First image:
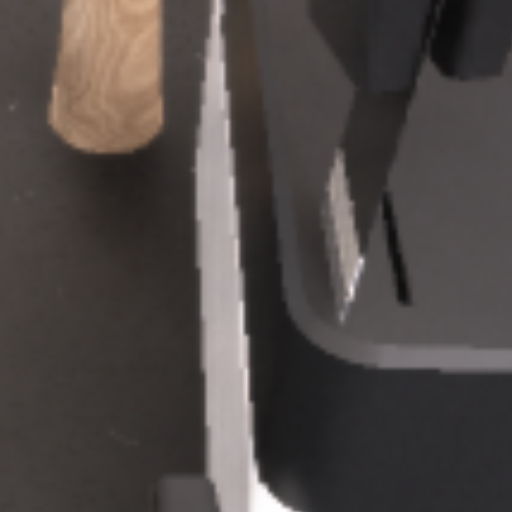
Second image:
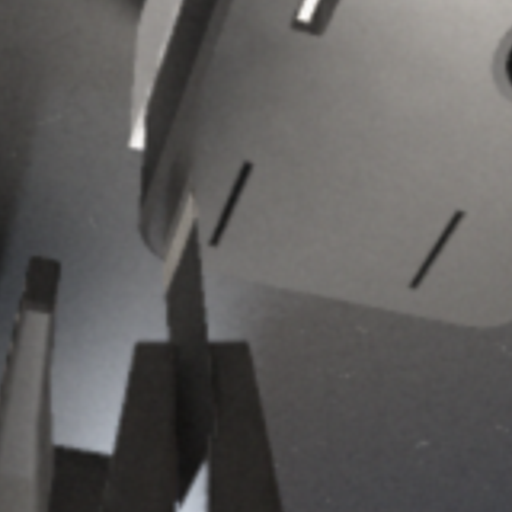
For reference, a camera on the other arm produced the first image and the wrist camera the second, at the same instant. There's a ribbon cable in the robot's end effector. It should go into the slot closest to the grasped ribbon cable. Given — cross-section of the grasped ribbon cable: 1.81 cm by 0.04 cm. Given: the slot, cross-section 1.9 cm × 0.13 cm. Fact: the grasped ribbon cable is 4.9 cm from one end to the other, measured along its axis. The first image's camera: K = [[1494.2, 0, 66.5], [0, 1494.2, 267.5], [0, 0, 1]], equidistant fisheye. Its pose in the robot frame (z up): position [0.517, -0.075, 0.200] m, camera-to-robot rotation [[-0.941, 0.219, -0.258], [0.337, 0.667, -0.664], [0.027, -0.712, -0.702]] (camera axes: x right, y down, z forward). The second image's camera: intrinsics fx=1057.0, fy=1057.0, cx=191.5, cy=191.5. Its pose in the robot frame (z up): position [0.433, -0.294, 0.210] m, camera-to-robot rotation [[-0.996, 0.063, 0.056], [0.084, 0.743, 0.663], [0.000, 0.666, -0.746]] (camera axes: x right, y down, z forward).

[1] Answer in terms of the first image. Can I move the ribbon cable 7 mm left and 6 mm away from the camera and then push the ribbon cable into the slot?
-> Not yet. That move goes the wrong way. Tilt the ribbon cable's back end 4° left, pivoting on its tip. Move the ribbon cable 7 mm right and 6 mm away from the camera. Then guide it straight in.
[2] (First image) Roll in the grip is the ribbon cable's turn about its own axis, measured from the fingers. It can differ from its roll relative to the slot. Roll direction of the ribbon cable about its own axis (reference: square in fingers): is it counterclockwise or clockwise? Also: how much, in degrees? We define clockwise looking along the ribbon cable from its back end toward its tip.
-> clockwise, 16°
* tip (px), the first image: [331, 265]
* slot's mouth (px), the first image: [394, 244]
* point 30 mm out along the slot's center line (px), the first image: [443, 34]
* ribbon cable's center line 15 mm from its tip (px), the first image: [361, 165]
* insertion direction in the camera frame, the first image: [-0.03, 0.71, 0.70]
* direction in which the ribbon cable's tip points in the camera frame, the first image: [-0.10, 0.71, 0.70]
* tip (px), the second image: [176, 214]
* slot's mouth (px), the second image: [230, 205]
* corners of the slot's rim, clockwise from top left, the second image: [245, 162], [252, 164], [216, 246], [209, 244]
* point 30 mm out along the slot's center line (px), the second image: [236, 348]
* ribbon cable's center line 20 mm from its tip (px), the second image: [184, 306]
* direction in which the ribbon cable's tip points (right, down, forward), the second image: [-0.07, -0.68, 0.73]
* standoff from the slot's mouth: 0 mm
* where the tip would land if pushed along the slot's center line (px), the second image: [176, 213]
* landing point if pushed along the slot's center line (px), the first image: [331, 266]
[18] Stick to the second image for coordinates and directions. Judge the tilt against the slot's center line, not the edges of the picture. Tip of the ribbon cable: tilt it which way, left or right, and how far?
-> 4° to the right
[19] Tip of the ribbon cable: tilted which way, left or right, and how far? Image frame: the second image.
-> 4° to the left
